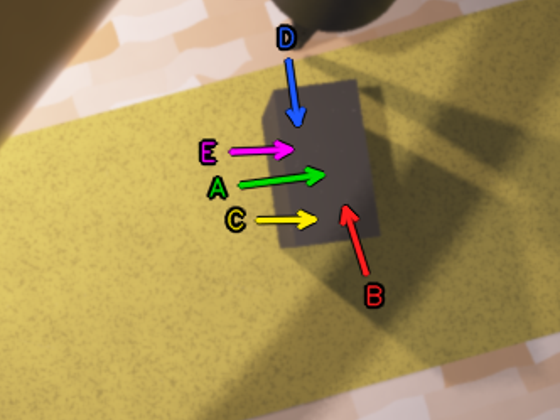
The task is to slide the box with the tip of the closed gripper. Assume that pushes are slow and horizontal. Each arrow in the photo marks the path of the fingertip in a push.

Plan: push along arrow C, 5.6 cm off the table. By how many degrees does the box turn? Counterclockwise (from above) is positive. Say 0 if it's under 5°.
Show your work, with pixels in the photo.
The push goes from (258, 220) to (313, 219).
In the photo, it goes mostly right.
The center of mass is at (314, 171). Projected to the push's height, it's at (323, 164).
The push's line passes below the center of mass.
Pushing right, below the center of mass, turns it counterclockwise.
Answer: 17
